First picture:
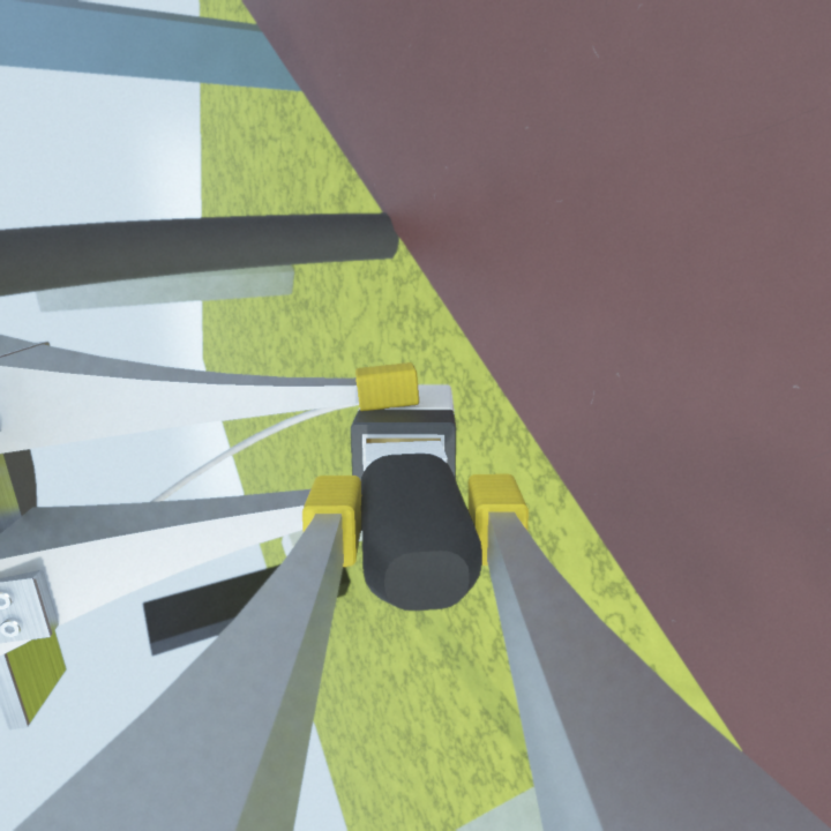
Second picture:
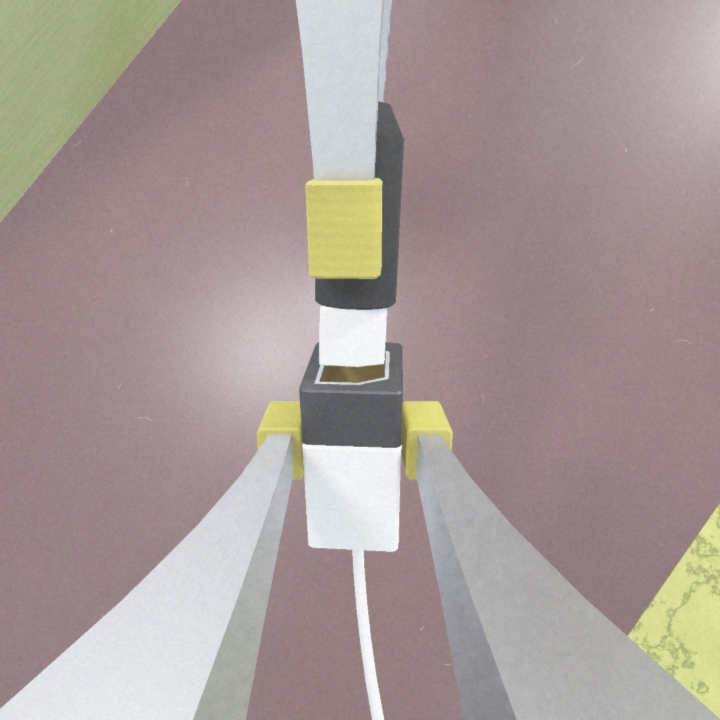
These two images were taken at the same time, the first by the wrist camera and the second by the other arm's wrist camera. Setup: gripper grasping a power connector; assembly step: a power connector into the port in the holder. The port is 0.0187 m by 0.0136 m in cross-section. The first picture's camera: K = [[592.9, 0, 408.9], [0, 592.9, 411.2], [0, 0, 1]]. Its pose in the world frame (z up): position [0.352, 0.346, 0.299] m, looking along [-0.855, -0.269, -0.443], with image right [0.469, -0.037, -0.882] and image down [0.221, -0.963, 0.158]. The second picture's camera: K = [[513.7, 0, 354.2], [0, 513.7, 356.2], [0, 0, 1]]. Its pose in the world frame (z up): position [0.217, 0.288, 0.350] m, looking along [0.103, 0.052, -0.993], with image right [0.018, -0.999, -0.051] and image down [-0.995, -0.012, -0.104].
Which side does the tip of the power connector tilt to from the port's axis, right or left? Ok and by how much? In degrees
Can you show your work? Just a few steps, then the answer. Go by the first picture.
Tip at [403, 467]
30 mm back along its center line: [415, 524]
If it were straight, that would be at [395, 521]
The difference has a component of 19.7 px right
At about 5.03 px/mm, that's 19.7 / 5.03 = 3.9 mm
Its rear end leans asin(3.9 / 30) = 7° that way, so its tip points left
Answer: Left, 7 deg
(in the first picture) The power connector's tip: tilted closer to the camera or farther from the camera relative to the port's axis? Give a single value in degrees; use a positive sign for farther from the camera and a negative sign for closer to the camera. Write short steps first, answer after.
Tip at [403, 467]
30 mm back along its center line: [415, 524]
If it were straight, that would be at [395, 521]
The difference has a component of 1.3 px farther from the camera
At about 4.59 px/mm, that's 1.3 / 4.59 = 0.3 mm
Its rear end leans asin(0.3 / 30) = 1° that way, so its tip points closer to the camera
Answer: -1
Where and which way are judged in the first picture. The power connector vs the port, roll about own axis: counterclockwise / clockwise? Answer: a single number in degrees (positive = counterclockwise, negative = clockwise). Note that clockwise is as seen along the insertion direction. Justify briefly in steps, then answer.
Across its tip, its midline runs from [366, 468] to [439, 465]
Matched to the port, that would run from [366, 468] to [439, 465]
So it's rolled about 0°
Answer: 0
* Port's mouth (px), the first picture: [403, 463]
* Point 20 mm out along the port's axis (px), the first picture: [399, 496]
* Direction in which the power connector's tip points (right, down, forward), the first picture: [-0.09, -0.29, 0.95]
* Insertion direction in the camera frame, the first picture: [0.04, -0.27, 0.96]
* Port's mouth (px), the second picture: [355, 363]
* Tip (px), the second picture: [354, 354]
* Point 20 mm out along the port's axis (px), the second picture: [354, 276]
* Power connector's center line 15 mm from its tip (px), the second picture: [356, 286]
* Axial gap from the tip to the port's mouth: 2.4 mm
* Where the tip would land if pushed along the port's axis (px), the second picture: [354, 363]
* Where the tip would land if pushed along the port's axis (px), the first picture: [403, 463]
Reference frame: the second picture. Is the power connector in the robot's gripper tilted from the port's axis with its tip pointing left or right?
Left
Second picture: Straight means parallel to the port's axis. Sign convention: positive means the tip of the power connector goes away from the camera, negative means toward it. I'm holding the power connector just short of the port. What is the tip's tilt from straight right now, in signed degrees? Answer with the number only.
-7
